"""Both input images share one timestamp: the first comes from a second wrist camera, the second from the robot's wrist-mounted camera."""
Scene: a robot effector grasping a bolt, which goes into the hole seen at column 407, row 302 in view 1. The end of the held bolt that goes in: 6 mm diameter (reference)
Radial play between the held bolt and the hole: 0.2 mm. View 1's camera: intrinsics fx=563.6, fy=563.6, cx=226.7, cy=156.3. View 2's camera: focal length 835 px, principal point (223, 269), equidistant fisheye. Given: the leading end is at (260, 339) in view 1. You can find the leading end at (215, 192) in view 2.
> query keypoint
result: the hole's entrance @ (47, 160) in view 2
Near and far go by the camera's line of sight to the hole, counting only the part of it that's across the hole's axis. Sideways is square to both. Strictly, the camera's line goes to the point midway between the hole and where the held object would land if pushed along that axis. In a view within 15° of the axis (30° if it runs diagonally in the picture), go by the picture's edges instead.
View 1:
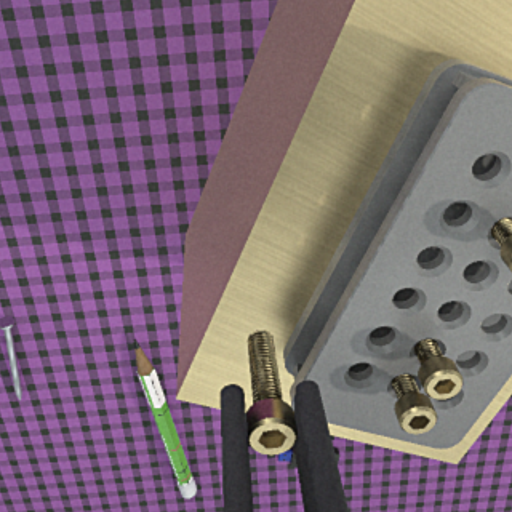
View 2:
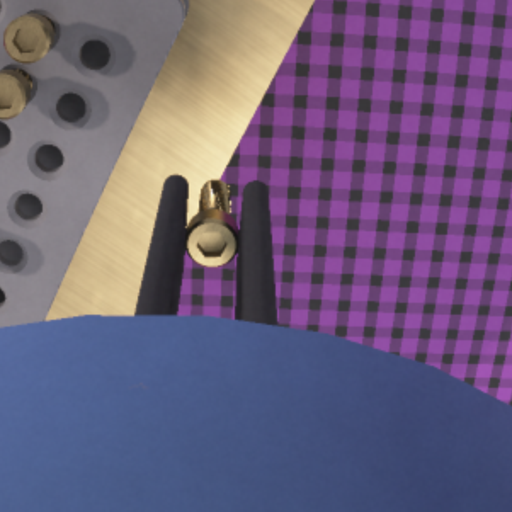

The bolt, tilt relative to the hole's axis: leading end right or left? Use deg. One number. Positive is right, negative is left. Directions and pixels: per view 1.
0.0

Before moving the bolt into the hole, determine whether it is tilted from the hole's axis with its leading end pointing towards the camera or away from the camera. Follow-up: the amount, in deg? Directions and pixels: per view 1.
away, 0.6°
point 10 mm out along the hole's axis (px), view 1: (422, 332)
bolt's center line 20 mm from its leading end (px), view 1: (269, 416)
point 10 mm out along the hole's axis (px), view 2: (37, 176)
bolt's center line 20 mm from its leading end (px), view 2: (212, 233)
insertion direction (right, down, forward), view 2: [0.02, -0.43, 0.90]
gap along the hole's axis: 10.5 mm
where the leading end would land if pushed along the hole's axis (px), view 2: (216, 175)
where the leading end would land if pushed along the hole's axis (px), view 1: (256, 307)
